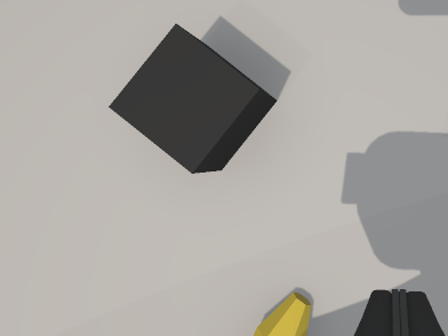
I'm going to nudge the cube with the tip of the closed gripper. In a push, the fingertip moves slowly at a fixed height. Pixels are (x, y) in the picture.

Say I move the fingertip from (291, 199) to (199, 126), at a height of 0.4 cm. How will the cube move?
It slides, and turns clockwise by about 35° (seen from above).
